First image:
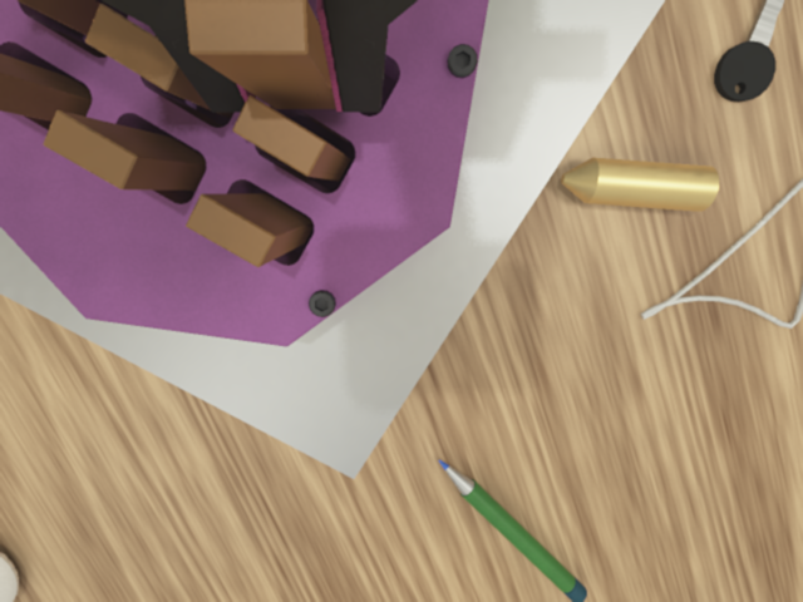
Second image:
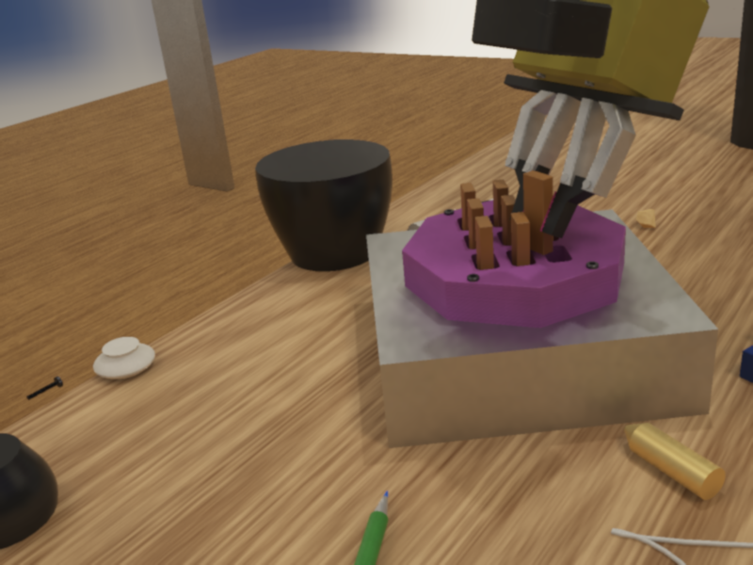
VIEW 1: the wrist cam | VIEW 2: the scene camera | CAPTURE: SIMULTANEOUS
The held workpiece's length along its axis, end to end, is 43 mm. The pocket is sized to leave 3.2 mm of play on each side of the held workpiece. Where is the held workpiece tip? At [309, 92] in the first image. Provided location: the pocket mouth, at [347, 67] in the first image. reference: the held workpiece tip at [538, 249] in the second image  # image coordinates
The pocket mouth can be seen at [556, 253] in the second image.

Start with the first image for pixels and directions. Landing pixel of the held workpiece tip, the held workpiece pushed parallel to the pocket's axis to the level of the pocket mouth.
[310, 93]
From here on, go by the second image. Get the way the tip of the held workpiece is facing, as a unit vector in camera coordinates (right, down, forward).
[0.09, 0.89, 0.44]
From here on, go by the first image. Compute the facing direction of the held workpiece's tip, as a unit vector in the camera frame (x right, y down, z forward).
[0.00, -0.23, 0.97]
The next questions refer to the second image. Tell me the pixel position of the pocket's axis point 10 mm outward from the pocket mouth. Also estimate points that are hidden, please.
[556, 236]
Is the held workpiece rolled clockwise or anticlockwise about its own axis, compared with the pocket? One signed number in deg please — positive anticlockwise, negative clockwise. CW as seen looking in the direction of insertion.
31
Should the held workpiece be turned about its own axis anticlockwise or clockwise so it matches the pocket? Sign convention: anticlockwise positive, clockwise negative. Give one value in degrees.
-31
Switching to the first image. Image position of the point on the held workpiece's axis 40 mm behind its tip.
[253, 32]
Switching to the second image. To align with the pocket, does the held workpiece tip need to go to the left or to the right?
right
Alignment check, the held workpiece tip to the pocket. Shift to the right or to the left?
right
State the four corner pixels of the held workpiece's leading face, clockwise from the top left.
[524, 247], [533, 243], [553, 251], [543, 255]
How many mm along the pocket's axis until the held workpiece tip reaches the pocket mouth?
1.5 mm
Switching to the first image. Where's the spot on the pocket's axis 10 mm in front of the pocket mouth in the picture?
[342, 54]
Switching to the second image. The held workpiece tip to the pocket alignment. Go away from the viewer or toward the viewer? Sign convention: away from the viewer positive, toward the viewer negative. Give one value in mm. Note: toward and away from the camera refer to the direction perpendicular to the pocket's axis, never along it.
-2.2
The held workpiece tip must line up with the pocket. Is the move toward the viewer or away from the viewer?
toward
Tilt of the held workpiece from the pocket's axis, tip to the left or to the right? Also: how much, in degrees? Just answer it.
0°
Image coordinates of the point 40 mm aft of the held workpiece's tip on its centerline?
[538, 180]
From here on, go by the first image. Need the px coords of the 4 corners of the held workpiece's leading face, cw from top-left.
[273, 74], [344, 74], [345, 109], [275, 109]
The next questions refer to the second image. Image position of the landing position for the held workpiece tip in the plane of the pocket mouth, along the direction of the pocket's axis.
[538, 252]
